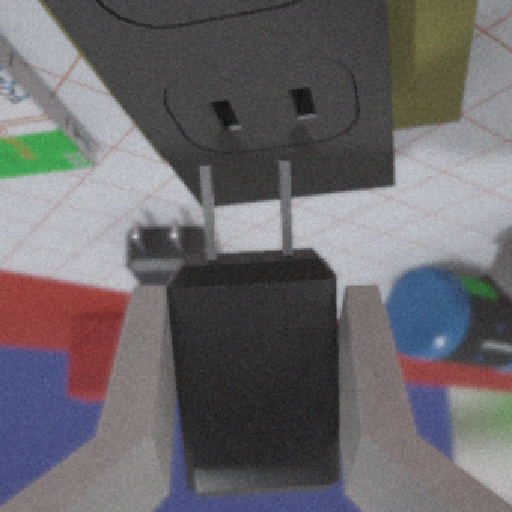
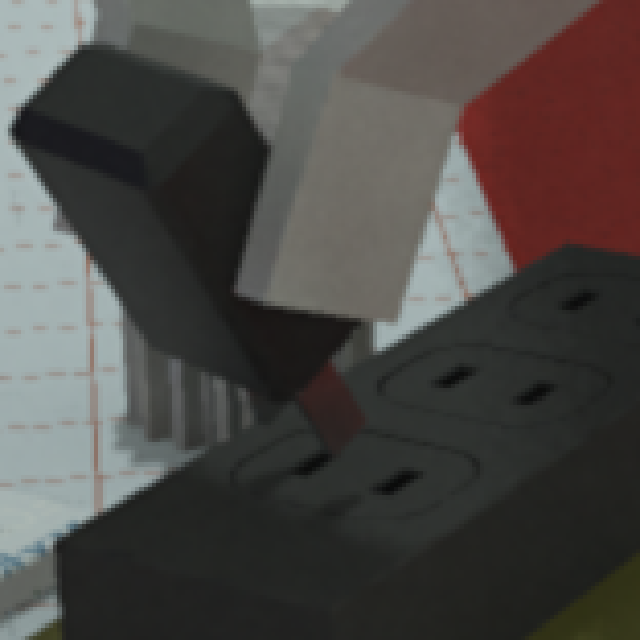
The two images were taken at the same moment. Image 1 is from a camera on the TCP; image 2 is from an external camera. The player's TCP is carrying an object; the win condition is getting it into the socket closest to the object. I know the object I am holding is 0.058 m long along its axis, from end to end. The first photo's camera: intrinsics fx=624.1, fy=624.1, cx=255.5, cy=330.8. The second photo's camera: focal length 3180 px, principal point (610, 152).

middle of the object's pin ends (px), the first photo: (244, 160)
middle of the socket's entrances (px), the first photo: (263, 110)
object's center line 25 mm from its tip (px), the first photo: (253, 309)
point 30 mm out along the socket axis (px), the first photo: (266, 290)
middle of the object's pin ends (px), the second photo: (314, 424)
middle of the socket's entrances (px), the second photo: (355, 472)
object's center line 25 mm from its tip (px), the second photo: (232, 291)
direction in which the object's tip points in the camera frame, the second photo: [0.34, 0.69, 0.64]
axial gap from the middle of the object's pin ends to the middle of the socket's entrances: 6.7 mm
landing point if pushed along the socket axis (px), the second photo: (317, 473)
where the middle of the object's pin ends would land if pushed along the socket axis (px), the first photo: (244, 123)
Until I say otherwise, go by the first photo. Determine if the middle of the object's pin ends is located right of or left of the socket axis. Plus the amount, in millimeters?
3.2 mm left
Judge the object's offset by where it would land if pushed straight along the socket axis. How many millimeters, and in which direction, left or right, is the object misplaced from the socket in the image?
3.2 mm, left
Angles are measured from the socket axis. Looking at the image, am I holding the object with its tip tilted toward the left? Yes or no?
Yes
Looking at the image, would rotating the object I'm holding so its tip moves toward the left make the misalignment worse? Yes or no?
Yes
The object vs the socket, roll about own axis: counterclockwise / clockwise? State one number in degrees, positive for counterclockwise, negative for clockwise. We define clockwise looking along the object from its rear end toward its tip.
-13.5
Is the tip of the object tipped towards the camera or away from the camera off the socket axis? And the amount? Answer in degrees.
30.6° towards
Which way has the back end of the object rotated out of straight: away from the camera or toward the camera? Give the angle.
Away from the camera, 30.6°
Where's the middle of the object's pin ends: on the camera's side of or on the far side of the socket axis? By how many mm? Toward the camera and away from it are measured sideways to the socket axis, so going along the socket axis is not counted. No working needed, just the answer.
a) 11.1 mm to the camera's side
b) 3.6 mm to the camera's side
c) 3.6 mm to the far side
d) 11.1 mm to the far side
c
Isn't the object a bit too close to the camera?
No
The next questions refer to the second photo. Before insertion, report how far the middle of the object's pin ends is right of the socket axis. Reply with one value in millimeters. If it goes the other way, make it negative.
-4.8
